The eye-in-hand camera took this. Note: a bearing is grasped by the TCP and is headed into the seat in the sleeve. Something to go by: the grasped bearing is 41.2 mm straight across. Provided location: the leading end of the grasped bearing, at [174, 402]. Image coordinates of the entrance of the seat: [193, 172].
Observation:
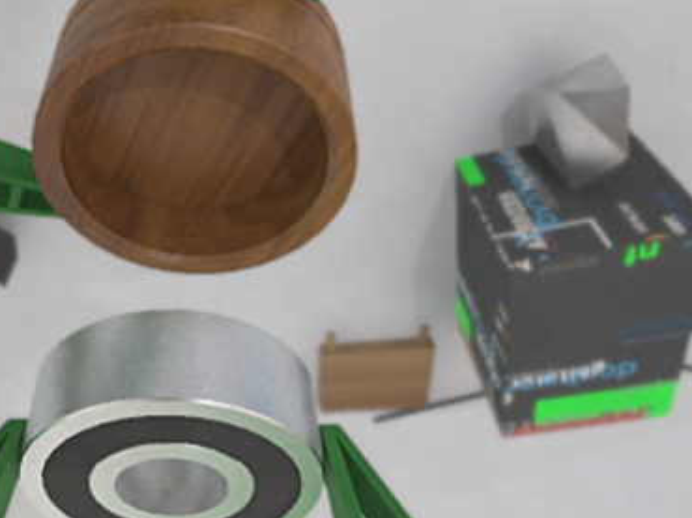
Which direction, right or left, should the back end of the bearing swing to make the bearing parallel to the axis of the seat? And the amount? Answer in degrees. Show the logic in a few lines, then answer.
Leading end at [174, 402]
10 mm back along its center line: [172, 461]
If it were straight, that would be at [170, 464]
The difference has a component of 2.0 px right
At about 7.16 px/mm, that's 2.0 / 7.16 = 0.3 mm
Its back end leans asin(0.3 / 10) = 2° that way, so its leading end points left
Answer: Left, 2°
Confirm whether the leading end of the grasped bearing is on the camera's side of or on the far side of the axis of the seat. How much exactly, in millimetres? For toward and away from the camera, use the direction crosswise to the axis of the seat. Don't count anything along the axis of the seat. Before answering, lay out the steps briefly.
Leading end at [174, 402], seat at [193, 172]
Gap along the axis ≈ 30.5 mm
Pushed straight in, it lands at [186, 250]
Its miss has a component of 78.4 px away from the camera
Scale that way ≈ 4.27 px/mm
Offset = 78.4 / 4.27 = 18.4 mm
Answer: Far side, 18.4 mm
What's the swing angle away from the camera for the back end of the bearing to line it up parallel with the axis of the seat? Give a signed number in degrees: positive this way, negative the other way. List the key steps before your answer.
Leading end at [174, 402]
10 mm back along its center line: [172, 461]
If it were straight, that would be at [170, 464]
The difference has a component of 2.8 px towards the camera
At about 3.17 px/mm, that's 2.8 / 3.17 = 0.9 mm
Its back end leans asin(0.9 / 10) = 5° that way, so its leading end points away from the camera
Answer: 5
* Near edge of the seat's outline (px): [201, 54]
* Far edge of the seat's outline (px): [186, 260]
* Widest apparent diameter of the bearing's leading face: 278 px
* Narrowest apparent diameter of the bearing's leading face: 163 px
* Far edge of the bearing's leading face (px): [170, 473]
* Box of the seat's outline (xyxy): [59, 53, 328, 260]
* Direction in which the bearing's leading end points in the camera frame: [0.02, -0.71, 0.70]
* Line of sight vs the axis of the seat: 42°
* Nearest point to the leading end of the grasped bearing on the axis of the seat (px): [181, 330]
